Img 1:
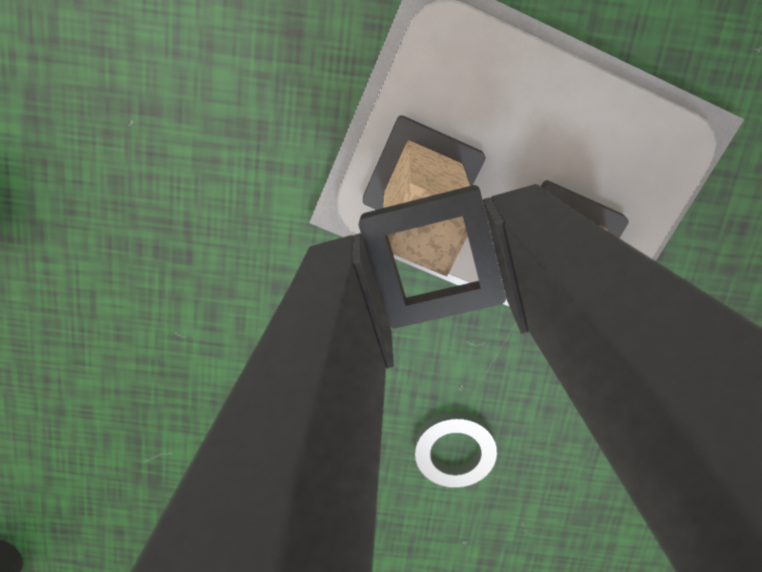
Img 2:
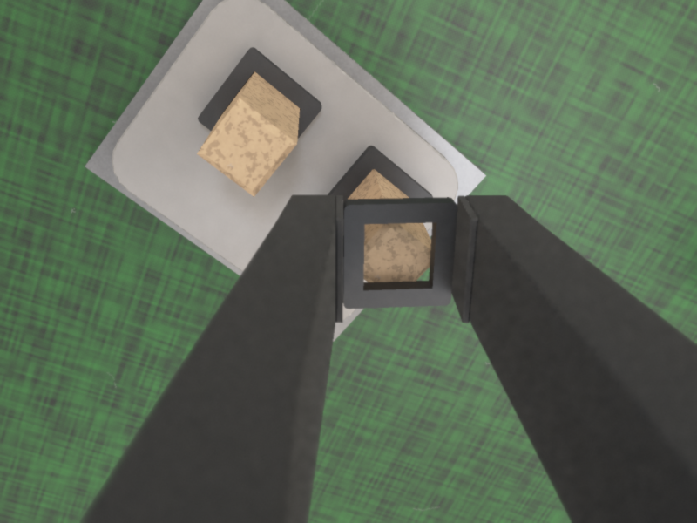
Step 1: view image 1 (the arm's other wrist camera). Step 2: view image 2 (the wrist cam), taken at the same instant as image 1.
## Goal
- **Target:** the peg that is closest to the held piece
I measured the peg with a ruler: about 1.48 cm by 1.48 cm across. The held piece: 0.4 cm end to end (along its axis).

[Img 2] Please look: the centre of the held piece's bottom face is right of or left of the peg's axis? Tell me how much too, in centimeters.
right, 0.2 cm
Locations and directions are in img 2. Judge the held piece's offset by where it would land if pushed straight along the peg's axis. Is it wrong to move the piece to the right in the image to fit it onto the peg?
Yes
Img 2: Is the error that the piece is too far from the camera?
No
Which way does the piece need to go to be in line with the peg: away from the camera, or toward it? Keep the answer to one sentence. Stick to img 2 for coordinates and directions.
It needs to go away from the camera.
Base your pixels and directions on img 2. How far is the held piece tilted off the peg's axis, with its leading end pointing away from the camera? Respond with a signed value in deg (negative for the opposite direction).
-1
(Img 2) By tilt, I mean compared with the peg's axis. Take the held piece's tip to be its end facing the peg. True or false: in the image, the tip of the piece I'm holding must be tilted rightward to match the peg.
True
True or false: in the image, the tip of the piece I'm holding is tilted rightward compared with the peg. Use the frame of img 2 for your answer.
False
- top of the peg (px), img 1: (429, 233)
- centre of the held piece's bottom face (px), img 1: (433, 254)
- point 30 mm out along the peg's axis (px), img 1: (436, 293)
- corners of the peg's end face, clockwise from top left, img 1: (414, 194), (471, 218), (444, 271), (388, 248)
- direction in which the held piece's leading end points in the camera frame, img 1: [0.06, -0.39, 0.92]
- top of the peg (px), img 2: (393, 263)
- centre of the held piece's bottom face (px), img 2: (396, 249)
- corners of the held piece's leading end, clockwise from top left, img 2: (342, 198), (453, 196), (446, 297), (341, 300)
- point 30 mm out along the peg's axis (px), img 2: (412, 327)
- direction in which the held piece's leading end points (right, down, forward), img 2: [-0.09, -0.39, 0.92]
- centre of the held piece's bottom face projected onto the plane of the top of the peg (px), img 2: (395, 247)
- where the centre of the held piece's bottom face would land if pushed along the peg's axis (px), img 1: (432, 252)
